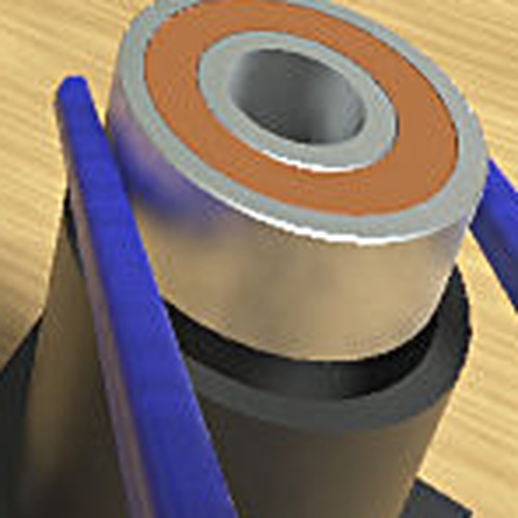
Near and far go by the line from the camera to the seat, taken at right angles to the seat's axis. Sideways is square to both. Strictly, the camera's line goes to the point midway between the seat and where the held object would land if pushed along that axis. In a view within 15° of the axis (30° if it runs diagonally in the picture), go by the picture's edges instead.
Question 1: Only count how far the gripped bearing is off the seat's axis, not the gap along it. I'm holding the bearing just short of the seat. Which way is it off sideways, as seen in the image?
Left.

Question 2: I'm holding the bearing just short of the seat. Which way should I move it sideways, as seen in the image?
Right.

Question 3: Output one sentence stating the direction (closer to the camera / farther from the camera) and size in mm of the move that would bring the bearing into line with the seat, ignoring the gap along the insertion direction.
Move it 1 mm farther from the camera.

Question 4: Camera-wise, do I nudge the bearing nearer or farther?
farther
